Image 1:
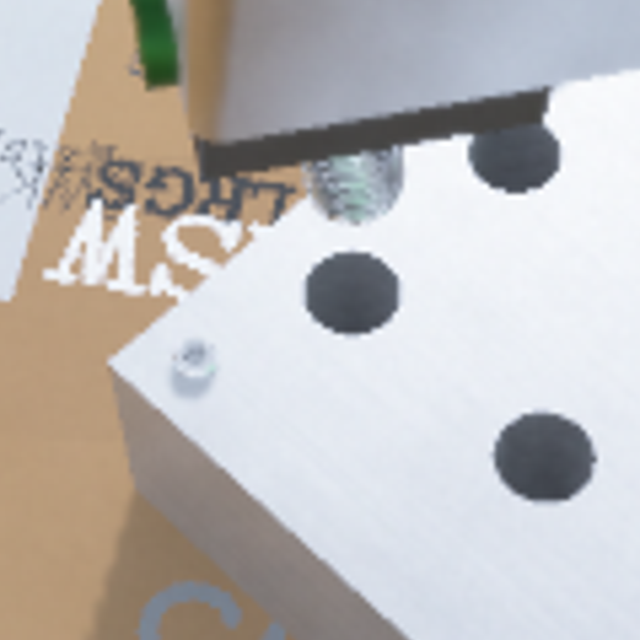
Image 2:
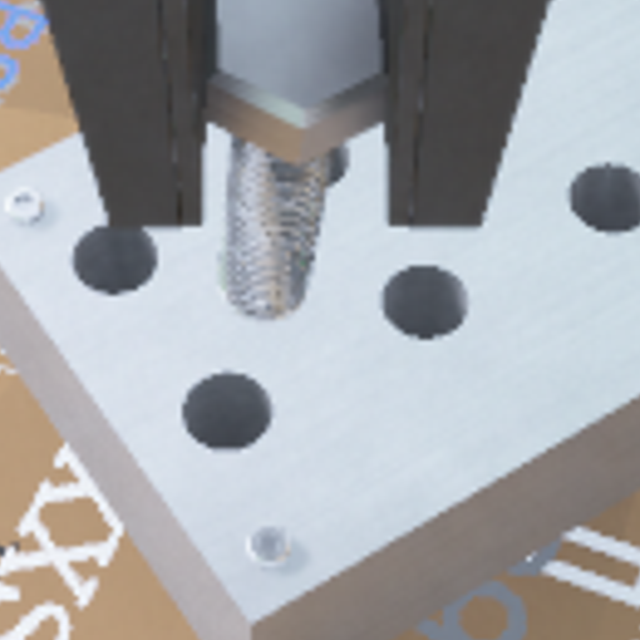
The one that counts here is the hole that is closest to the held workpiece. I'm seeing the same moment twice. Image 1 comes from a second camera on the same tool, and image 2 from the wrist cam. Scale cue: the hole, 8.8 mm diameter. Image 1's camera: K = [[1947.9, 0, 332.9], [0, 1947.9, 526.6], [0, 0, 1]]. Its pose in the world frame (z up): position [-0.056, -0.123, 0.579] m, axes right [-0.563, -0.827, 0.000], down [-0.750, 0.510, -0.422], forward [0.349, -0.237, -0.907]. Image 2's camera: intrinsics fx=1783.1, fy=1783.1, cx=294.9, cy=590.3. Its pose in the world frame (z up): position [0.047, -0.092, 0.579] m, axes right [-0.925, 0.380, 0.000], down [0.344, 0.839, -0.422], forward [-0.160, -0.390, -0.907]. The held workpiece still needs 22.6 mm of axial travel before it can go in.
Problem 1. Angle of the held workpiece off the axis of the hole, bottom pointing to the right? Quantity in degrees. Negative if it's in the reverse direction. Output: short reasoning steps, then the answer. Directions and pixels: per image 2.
Bottom at (263, 283)
30 mm back along its center line: (293, 68)
If it were straight, that would be at (256, 34)
The difference has a component of 35.6 px to the right
At about 14.39 px/mm, that's 35.6 / 14.39 = 2.5 mm
Its rear end leans asin(2.5 / 30) = 5° that way, so its bottom points to the left
Answer: -5
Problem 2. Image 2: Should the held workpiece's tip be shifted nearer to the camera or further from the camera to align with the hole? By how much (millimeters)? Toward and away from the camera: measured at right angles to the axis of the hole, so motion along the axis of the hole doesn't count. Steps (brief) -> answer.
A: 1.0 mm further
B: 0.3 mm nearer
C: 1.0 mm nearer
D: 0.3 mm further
Image 2: bottom at (263, 283), hole at (227, 411)
Image 1: bottom at (355, 181), hole at (352, 292)
Let g be the gap along the axis, d the offset away from image 2's camera, and s the offset to the right in image 2
s ≈ 3.8 mm
In image 2 it looks 10.6 mm out along the axis: 0.51 g + 0.86 d - 0.02 s = 10.6
In image 1 it looks 0.1 mm across the axis (right is positive): 0.96 d + 0.28 s = 0.1
Solving: g = 22.6 mm, d = -1.0 mm
Answer: A
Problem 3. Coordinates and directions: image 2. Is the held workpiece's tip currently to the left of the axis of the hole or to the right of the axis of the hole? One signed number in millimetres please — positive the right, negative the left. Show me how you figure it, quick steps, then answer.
Bottom at (263, 283), hole at (227, 411)
Gap along the axis ≈ 22.6 mm
Pushed straight in, it lands at (267, 418)
Its miss has a component of 39.1 px to the right
Scale that way ≈ 10.36 px/mm
Offset = 39.1 / 10.36 = 3.8 mm
Answer: 3.8
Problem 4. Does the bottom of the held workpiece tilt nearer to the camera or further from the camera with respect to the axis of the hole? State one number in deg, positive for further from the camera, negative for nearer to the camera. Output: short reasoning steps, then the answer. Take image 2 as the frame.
If it were straight, the held workpiece would be seen about 35° from end-on
It's seen about 30° from end-on
Its rear end leans 35 - 30 = 5° nearer to the camera, so its bottom points further from the camera
Answer: 5
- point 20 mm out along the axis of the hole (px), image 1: (354, 160)
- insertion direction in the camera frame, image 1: [0.00, 0.42, 0.91]
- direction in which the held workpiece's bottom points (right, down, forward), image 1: [0.07, 0.32, 0.94]
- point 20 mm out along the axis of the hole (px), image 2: (219, 292)
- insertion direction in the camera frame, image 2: [0.00, 0.42, 0.91]
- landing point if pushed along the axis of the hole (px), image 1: (352, 330)
